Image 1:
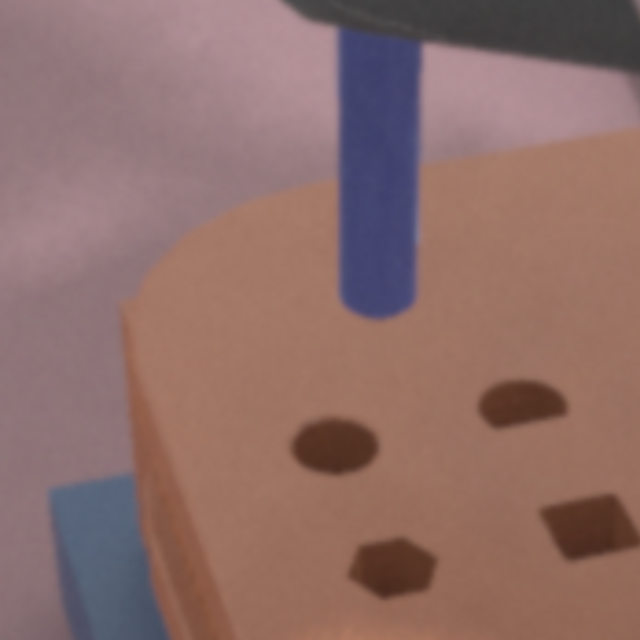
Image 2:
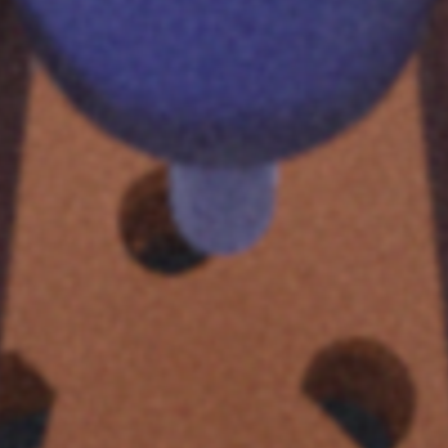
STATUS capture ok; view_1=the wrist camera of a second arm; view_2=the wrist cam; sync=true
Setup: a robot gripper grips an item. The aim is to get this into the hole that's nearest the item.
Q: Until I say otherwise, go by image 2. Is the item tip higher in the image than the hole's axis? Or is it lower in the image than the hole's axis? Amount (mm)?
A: lower, 1.6 mm
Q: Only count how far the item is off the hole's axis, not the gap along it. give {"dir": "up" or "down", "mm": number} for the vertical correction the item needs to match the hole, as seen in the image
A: {"dir": "up", "mm": 1.6}
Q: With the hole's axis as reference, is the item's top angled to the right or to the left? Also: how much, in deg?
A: 0 degrees
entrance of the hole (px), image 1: x=335, y=444
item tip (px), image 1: x=378, y=302
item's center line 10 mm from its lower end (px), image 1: x=378, y=175
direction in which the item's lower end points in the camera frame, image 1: [0.02, 0.71, 0.70]
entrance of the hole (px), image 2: x=170, y=219
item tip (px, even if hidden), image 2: x=224, y=204
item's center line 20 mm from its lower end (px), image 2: x=224, y=100
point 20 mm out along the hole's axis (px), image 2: x=162, y=126
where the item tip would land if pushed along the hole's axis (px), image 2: x=224, y=249
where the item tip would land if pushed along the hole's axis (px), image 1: x=377, y=427
